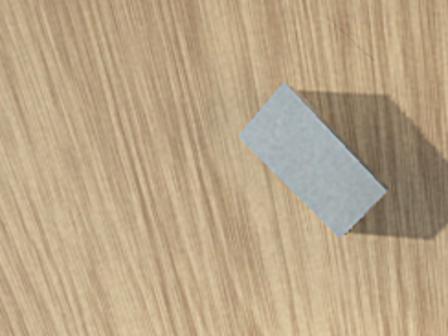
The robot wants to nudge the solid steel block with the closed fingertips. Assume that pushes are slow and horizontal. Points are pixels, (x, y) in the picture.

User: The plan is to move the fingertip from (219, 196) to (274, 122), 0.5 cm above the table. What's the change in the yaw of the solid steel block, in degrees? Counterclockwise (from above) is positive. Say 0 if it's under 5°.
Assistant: -33
